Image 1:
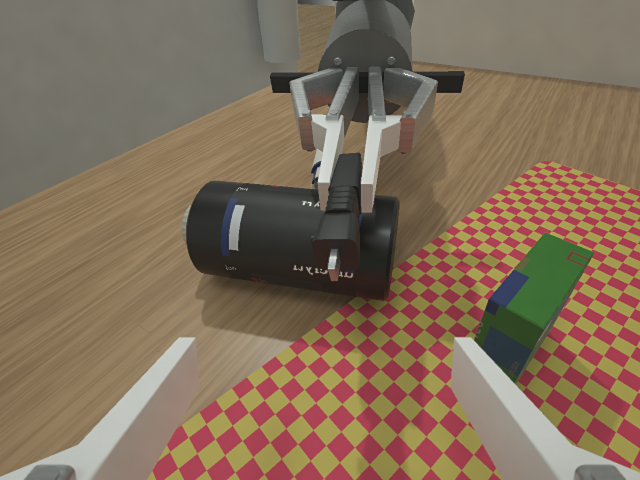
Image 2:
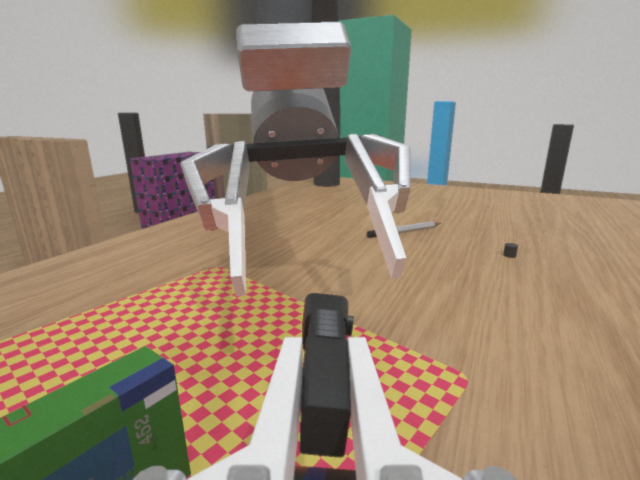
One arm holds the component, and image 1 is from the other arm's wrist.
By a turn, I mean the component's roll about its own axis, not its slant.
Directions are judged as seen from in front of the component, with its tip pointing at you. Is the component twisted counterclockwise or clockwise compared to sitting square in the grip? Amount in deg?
counterclockwise, 7°
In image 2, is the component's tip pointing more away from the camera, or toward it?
away
